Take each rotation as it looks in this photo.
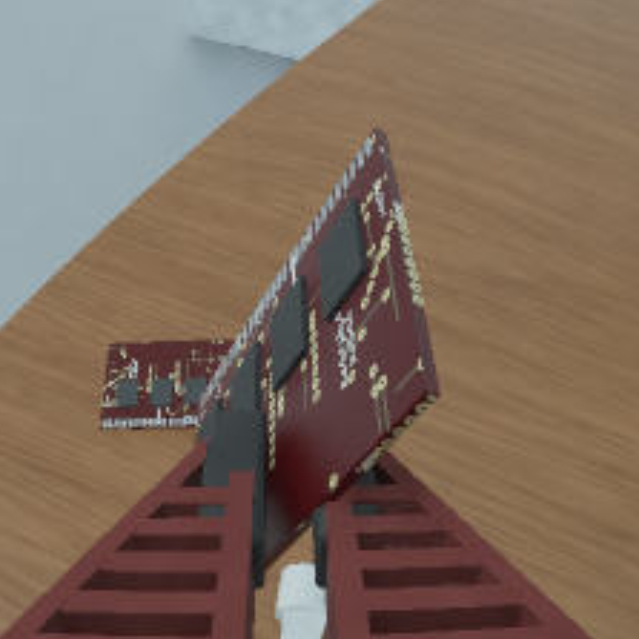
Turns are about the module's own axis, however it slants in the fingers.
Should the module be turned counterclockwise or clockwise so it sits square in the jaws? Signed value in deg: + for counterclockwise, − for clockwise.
27
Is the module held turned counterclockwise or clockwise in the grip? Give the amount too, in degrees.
Clockwise, 27°
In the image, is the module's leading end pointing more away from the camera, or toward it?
Away
